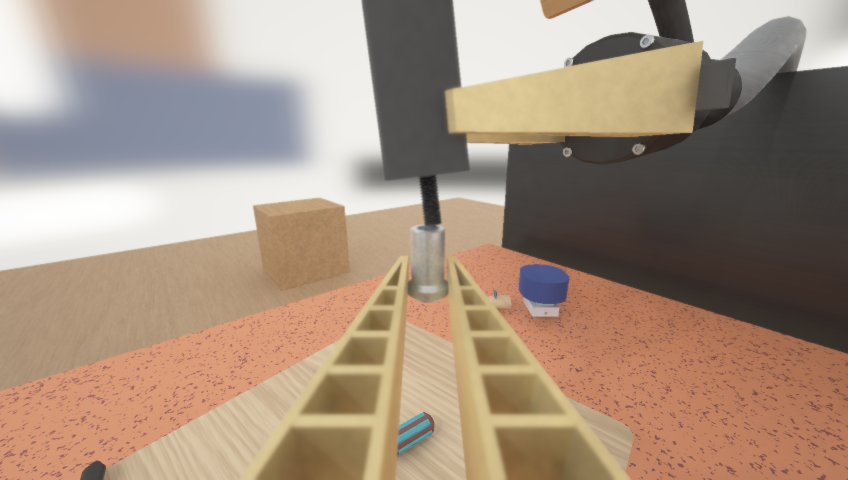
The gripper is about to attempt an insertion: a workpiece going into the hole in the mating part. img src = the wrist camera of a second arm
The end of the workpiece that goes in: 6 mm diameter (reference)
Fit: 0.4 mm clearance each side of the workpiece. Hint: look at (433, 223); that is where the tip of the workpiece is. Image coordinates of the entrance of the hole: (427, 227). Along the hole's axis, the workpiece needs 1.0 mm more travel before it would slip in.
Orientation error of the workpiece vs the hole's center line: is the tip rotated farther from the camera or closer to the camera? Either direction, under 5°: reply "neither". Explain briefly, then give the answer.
If it were straight, the workpiece would be seen about 77° from end-on
It's seen about 75° from end-on
Its rear end leans 77 - 75 = 2° closer to the camera, so its tip points farther from the camera
Answer: neither
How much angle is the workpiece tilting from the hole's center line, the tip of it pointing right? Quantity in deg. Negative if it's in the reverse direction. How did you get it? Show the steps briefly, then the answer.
Tip at (433, 223)
50 mm back along its center line: (413, 52)
If it were straight, that would be at (433, 52)
The difference has a component of 20.3 px left
At about 3.53 px/mm, that's 20.3 / 3.53 = 5.8 mm
Its rear end leans asin(5.8 / 50) = 7° that way, so its tip points right
Answer: 7
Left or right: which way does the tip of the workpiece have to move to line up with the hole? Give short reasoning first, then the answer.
Tip at (433, 223), hole at (427, 227)
Gap along the axis ≈ 1.0 mm
Pushed straight in, it lands at (433, 226)
Its miss has a component of 5.1 px right
Scale that way ≈ 3.07 px/mm
Offset = 5.1 / 3.07 = 1.7 mm
Answer: left
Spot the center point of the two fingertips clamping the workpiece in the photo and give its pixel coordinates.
(413, 119)
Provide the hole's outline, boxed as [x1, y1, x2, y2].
[417, 225, 438, 230]
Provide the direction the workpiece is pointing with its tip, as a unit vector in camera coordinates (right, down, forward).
[0.12, 0.95, 0.30]
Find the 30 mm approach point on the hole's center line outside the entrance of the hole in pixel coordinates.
(427, 130)
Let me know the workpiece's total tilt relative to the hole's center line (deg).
7
